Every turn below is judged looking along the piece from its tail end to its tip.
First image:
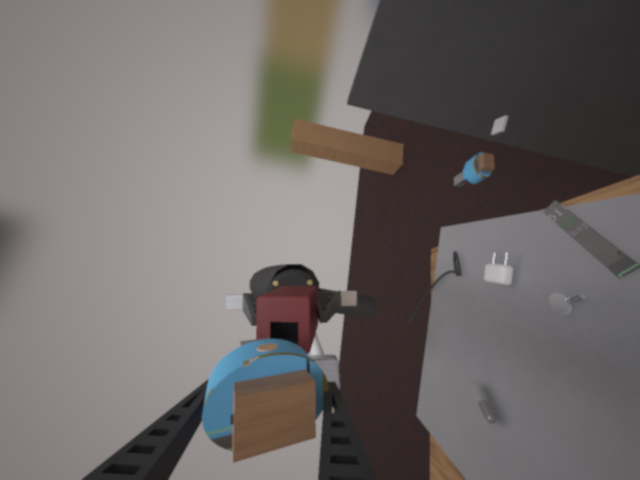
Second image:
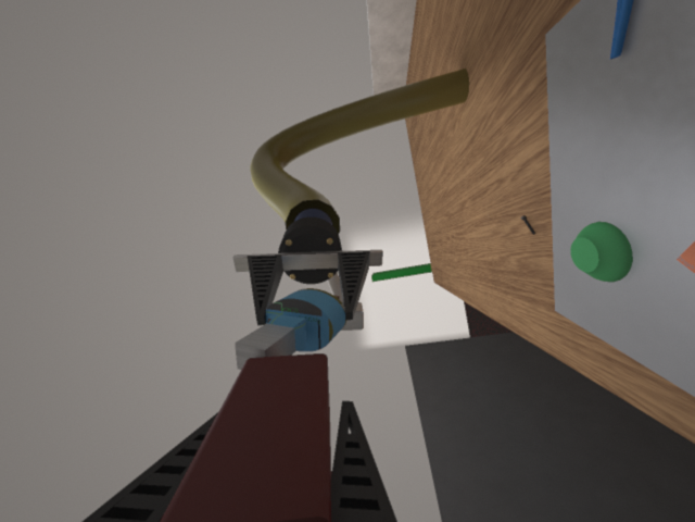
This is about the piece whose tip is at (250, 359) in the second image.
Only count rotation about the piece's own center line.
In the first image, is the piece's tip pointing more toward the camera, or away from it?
away
